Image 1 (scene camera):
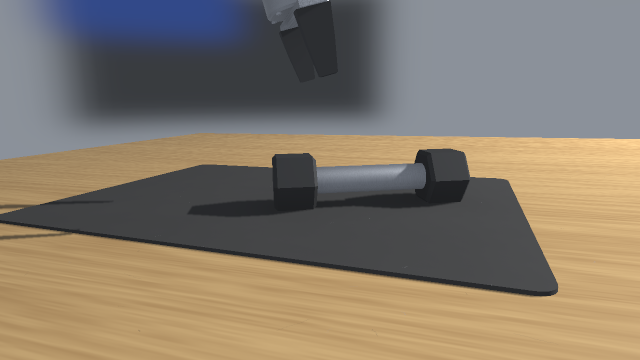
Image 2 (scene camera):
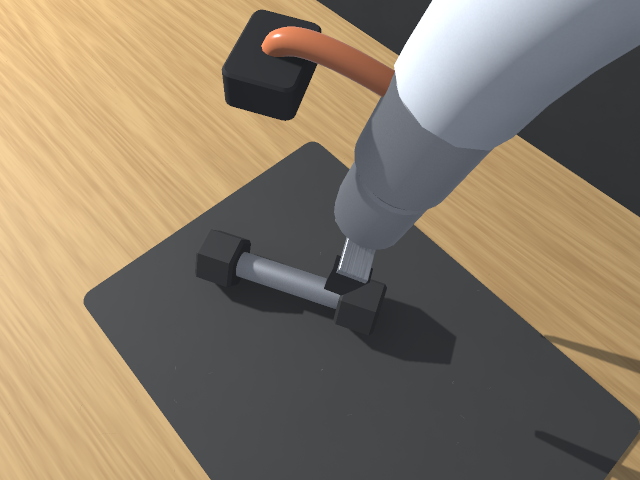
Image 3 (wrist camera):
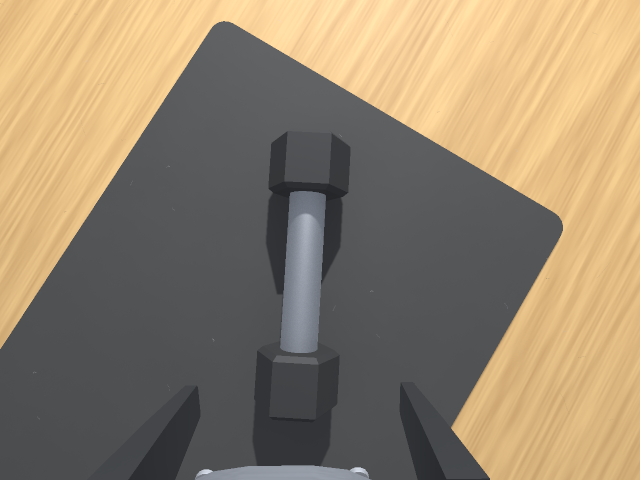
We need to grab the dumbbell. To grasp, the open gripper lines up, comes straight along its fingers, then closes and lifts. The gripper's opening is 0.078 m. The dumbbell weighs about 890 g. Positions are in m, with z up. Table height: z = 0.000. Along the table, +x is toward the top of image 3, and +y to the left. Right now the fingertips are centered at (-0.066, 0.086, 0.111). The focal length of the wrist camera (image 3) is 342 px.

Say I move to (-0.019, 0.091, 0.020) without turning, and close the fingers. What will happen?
It's held firmly, and lifts cleanly.
